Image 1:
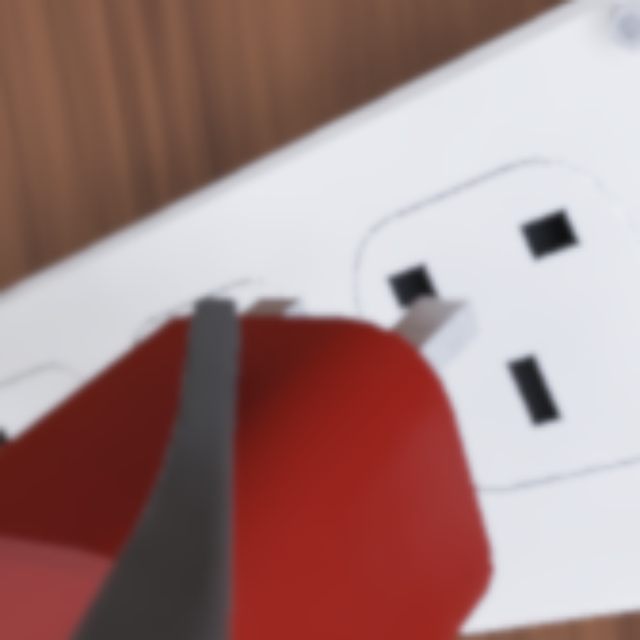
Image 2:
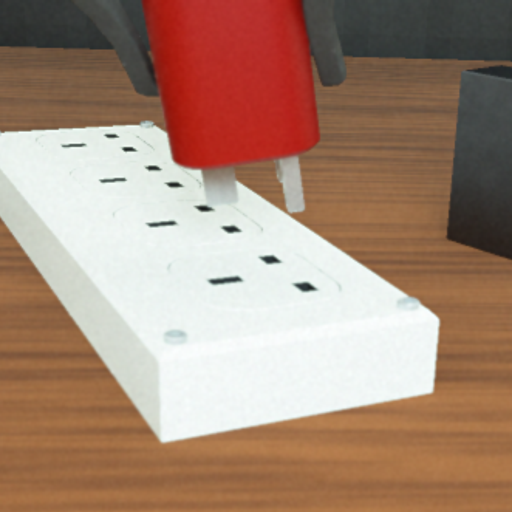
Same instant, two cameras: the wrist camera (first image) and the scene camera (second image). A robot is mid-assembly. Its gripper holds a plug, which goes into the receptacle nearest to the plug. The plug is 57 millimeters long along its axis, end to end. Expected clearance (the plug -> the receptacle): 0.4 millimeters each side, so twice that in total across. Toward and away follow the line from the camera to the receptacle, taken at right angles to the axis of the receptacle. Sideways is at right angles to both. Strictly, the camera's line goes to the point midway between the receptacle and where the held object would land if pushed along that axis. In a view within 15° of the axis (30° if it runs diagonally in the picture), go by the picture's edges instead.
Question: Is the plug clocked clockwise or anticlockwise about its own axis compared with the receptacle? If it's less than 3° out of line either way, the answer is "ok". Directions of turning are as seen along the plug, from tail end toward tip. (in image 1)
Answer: Clockwise
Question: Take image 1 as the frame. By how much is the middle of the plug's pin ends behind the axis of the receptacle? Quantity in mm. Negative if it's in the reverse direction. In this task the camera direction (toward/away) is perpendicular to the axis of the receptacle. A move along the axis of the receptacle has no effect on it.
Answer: 3.7
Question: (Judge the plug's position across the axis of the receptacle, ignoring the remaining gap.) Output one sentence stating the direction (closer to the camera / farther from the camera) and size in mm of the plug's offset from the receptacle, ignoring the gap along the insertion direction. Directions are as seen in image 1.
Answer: The plug is 3.7 mm farther from the camera.
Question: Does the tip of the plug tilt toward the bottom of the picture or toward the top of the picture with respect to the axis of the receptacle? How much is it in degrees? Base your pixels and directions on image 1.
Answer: Up, 10°
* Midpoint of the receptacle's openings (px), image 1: (509, 333)
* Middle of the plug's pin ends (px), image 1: (388, 386)
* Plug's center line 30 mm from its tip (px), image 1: (236, 537)
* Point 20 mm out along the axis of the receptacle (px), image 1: (414, 390)
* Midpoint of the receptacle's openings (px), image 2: (253, 277)
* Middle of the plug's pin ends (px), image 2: (252, 198)
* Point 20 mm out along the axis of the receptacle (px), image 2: (254, 200)
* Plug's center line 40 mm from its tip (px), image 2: (227, 36)
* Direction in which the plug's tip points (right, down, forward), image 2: [0.11, 0.86, 0.50]
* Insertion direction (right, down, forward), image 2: [-0.04, 0.91, 0.42]
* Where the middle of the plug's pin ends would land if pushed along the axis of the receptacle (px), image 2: (251, 271)
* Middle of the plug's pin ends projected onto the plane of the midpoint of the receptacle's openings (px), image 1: (480, 332)
